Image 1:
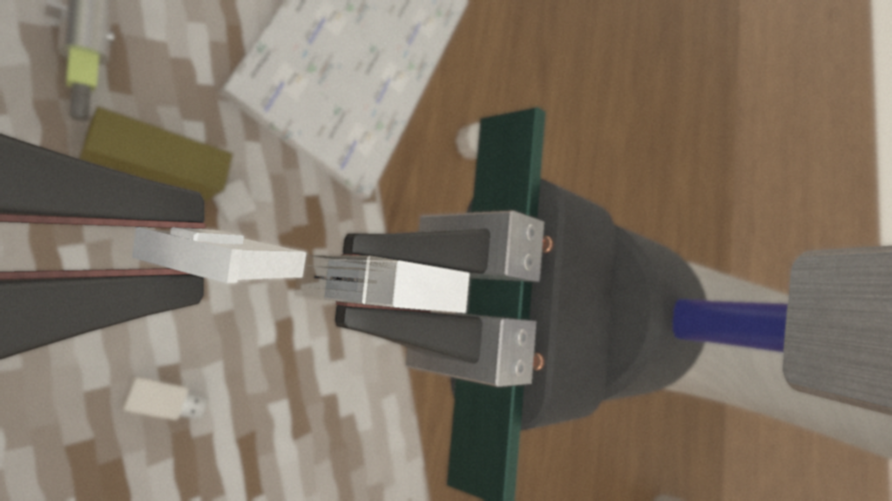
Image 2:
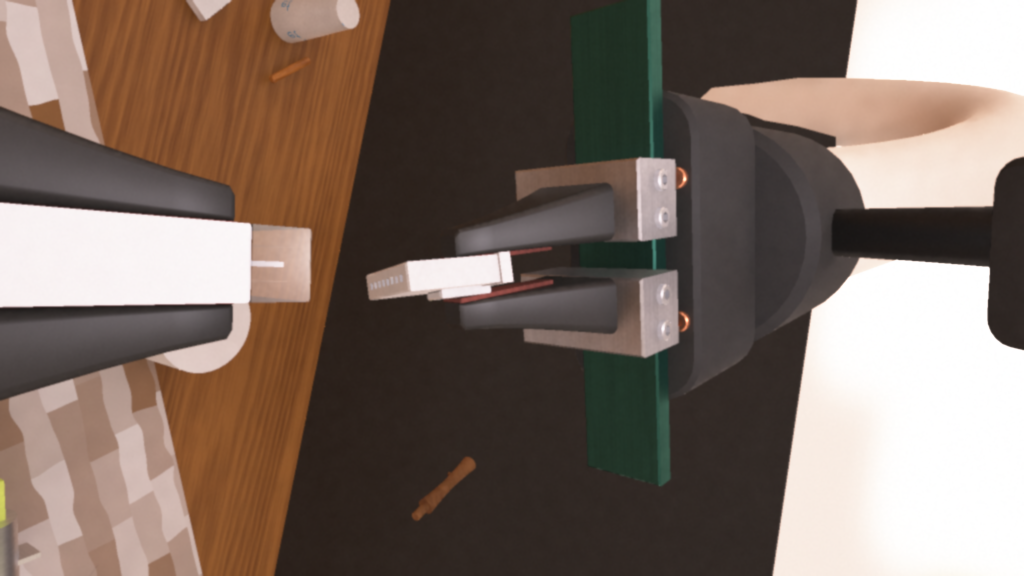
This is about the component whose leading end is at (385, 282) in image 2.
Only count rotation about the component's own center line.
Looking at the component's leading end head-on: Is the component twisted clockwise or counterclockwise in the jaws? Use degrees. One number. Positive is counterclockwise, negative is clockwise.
9.7
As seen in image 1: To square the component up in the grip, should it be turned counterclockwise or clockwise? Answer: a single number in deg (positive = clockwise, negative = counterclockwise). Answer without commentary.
-9.7
